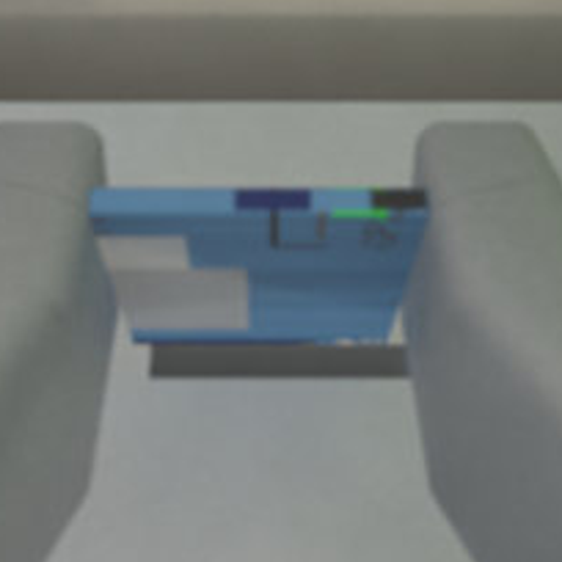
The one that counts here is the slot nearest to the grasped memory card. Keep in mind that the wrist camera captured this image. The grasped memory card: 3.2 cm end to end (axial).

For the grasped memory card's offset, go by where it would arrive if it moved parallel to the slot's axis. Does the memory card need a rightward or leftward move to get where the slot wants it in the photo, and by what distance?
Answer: Rightward, 1.9 mm
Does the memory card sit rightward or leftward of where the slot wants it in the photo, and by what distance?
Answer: Leftward, 1.9 mm
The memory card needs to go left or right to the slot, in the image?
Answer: Right
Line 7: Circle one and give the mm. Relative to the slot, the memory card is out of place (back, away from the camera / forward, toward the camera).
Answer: Back, away from the camera, 1.7 mm
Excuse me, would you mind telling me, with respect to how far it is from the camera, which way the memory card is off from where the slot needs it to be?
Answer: Too far from the camera
